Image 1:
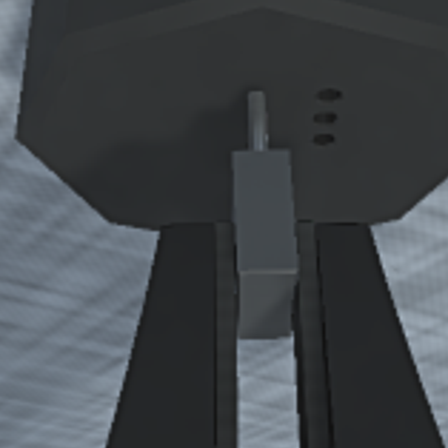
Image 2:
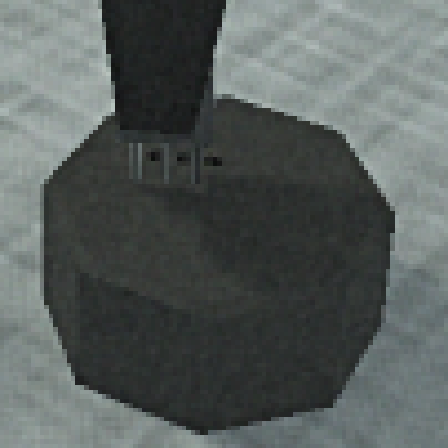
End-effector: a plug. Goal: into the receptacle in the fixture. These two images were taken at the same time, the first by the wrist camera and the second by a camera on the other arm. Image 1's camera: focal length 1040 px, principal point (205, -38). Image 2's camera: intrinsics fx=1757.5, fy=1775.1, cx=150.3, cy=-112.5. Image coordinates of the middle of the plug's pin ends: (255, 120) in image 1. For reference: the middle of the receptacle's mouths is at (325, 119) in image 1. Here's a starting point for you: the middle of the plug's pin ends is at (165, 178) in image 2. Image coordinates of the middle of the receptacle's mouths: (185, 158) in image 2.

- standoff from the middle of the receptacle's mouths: 1.8 mm
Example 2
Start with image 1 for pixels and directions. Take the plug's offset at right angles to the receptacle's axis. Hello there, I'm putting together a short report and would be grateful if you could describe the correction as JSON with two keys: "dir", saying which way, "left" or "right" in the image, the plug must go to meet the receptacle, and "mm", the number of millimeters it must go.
{"dir": "right", "mm": 8.5}
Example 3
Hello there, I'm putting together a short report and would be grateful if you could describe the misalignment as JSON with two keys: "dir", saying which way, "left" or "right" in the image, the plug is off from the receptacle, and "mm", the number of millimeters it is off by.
{"dir": "left", "mm": 8.5}
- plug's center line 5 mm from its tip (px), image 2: (165, 155)
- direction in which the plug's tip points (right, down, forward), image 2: [0.00, 0.89, 0.45]
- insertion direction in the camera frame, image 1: [0.00, -0.76, 0.65]
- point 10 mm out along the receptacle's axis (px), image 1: (332, 193)
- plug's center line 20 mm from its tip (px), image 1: (264, 278)
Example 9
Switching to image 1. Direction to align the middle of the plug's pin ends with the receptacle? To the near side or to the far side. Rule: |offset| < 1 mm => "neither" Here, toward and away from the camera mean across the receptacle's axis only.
far side
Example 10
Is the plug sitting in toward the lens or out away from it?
in
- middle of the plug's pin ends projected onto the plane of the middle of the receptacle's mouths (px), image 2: (165, 186)
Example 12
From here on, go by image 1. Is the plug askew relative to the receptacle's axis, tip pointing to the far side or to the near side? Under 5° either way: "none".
none
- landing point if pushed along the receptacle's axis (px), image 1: (254, 107)
